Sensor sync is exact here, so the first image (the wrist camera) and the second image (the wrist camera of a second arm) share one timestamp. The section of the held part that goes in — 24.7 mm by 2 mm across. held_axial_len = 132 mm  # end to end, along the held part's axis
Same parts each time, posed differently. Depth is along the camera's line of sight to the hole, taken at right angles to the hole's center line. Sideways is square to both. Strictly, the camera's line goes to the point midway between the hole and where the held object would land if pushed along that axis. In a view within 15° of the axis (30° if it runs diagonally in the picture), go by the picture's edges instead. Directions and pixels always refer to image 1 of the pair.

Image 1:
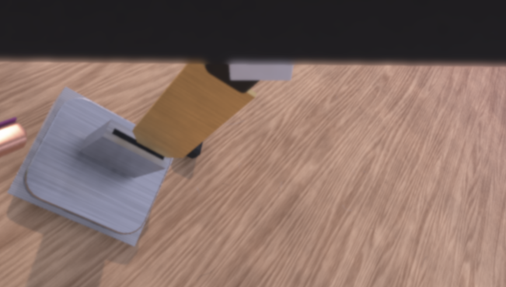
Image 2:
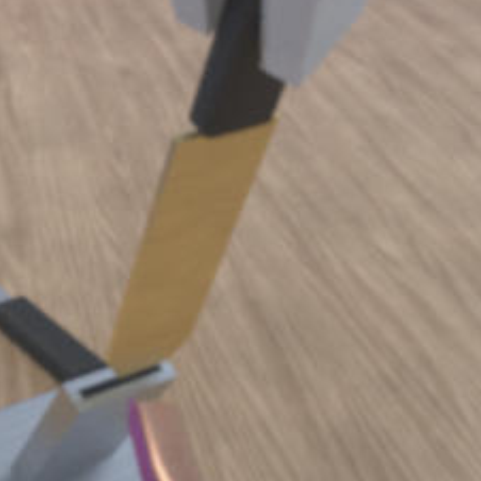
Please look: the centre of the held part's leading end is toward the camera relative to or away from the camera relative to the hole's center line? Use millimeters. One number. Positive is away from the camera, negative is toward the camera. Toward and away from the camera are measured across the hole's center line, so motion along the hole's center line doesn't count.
+4.0
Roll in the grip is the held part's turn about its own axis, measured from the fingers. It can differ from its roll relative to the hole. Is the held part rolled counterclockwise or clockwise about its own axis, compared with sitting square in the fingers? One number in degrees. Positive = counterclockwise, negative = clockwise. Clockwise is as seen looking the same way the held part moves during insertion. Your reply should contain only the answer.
-18
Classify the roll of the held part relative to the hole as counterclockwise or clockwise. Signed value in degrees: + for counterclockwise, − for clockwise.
-2
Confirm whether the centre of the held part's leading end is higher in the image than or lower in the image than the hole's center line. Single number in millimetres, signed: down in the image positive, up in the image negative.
+4.2
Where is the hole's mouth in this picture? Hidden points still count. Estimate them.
(139, 144)

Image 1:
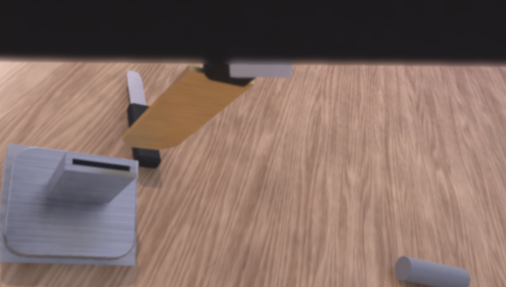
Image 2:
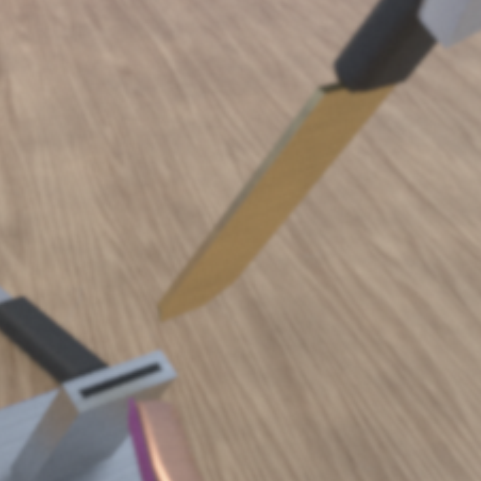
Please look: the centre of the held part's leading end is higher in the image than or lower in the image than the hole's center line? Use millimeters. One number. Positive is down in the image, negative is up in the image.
-5.7
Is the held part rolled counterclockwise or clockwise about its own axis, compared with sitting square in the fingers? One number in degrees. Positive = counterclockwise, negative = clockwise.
+7
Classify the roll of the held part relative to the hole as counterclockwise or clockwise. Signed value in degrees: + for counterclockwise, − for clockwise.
+3
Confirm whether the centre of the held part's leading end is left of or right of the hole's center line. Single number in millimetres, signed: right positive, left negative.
+13.4
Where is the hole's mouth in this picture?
(102, 165)

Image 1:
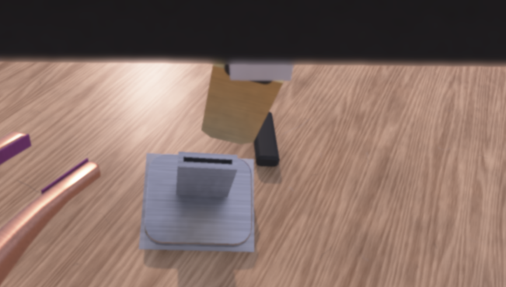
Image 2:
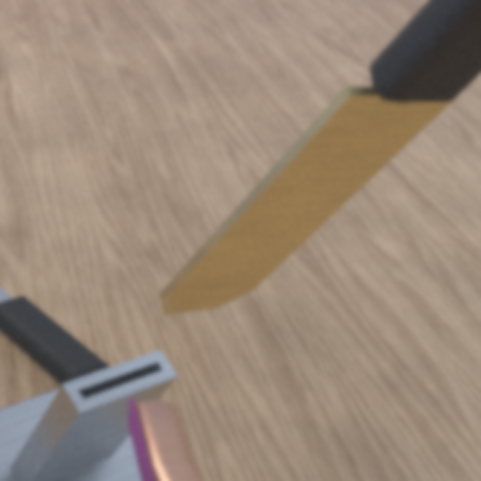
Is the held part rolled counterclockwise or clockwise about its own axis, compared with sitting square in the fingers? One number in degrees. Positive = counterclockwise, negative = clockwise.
-10
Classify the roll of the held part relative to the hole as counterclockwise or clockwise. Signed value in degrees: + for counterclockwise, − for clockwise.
-10
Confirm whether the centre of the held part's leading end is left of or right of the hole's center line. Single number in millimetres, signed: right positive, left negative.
+6.4
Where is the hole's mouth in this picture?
(208, 160)

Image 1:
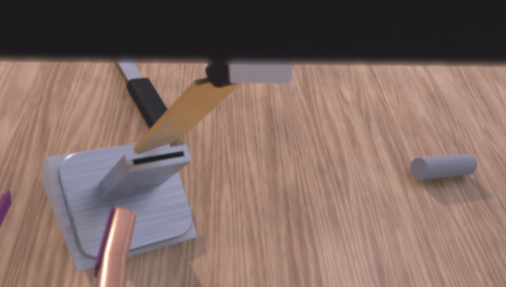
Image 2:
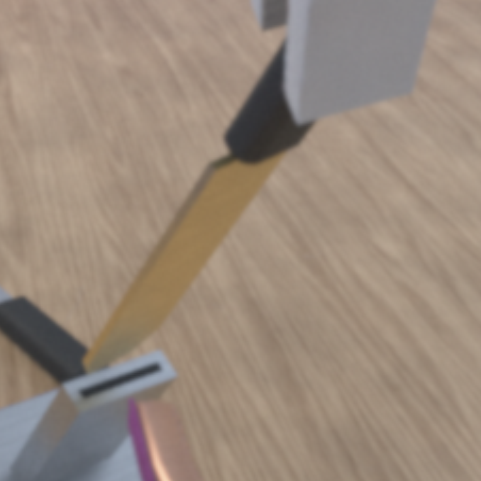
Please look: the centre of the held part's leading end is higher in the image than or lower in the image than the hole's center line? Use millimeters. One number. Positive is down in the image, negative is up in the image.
-1.1
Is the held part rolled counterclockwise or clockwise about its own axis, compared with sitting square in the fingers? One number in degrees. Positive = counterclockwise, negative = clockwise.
+30
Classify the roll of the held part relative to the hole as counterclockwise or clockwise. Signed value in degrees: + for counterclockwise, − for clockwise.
+9
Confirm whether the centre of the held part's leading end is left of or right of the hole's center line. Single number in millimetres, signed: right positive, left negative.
-5.5
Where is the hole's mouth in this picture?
(159, 157)

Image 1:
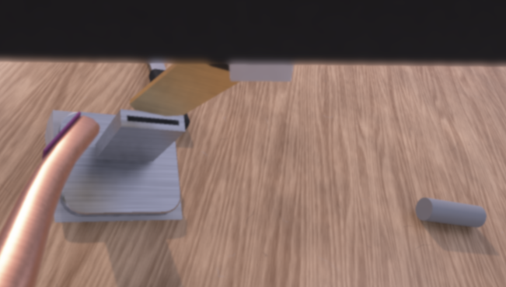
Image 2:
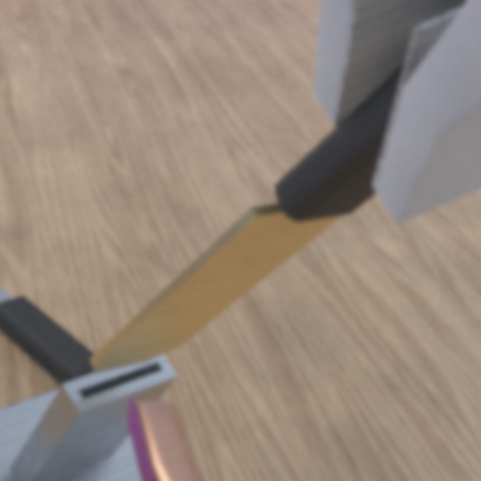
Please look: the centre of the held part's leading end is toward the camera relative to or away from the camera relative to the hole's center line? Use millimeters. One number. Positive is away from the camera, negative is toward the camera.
-2.6
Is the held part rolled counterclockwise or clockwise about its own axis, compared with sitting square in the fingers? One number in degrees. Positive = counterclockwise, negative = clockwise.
+3
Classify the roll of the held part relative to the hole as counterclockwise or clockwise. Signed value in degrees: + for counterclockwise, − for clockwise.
-6
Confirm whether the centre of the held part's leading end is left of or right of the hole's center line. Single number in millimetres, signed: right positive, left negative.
-3.5
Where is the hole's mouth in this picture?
(153, 120)

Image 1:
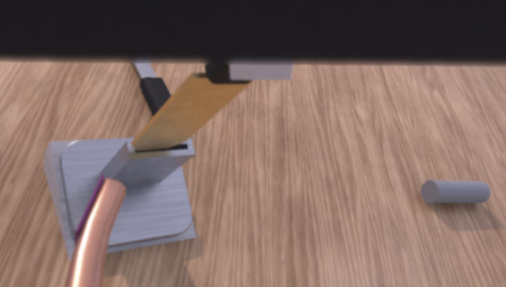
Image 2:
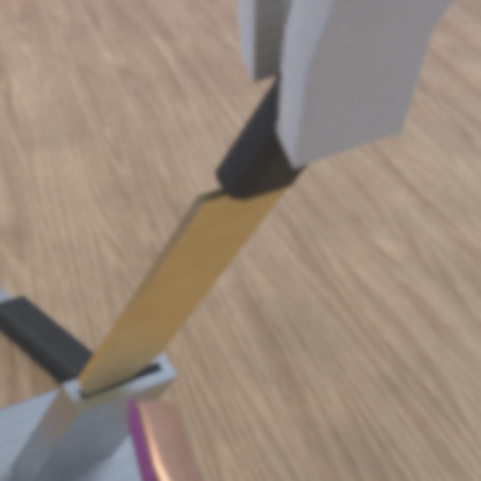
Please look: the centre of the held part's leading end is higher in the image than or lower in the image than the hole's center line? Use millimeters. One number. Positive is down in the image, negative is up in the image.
+1.3
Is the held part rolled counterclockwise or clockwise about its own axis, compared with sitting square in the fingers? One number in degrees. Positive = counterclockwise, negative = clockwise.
+17
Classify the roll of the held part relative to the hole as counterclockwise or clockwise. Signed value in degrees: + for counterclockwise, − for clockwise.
+2
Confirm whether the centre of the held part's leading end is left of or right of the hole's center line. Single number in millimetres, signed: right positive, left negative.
-4.4
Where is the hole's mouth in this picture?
(162, 147)
